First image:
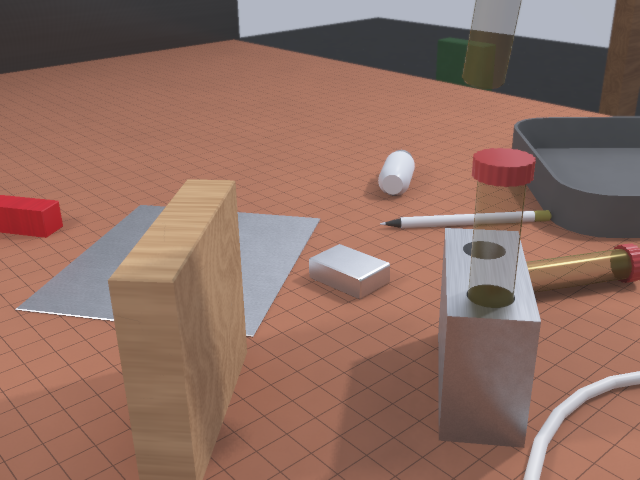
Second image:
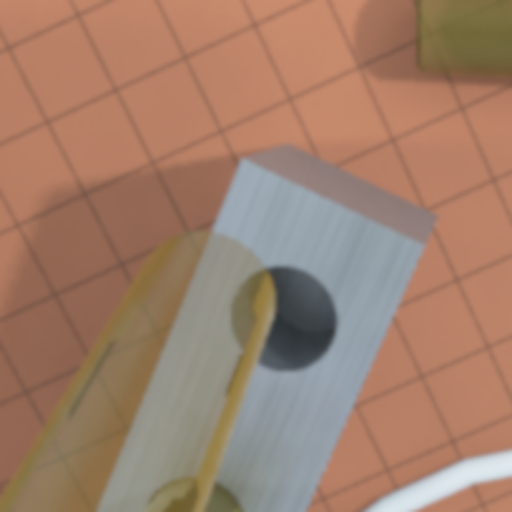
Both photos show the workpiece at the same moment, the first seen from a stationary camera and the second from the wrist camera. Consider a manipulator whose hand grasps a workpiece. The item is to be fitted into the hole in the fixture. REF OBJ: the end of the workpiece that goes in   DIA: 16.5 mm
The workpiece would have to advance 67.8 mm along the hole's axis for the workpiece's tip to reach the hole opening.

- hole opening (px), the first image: x=484, y=250
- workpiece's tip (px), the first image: x=482, y=81
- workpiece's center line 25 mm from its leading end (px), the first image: x=495, y=18
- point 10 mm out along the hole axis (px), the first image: x=486, y=228
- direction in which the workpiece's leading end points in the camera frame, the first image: [-0.05, 0.81, 0.58]
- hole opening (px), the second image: x=284, y=319
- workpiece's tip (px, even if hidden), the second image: x=208, y=293
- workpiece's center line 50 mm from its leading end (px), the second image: x=125, y=466
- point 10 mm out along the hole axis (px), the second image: x=275, y=328
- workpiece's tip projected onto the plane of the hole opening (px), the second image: x=283, y=238
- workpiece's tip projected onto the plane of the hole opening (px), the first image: x=470, y=237
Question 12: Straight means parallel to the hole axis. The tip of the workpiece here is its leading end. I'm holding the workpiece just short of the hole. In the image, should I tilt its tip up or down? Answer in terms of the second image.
Down
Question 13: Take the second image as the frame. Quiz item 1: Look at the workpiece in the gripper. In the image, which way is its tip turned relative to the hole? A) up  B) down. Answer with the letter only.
A
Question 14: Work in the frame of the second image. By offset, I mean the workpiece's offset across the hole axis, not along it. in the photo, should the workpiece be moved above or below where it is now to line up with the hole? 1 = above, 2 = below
2
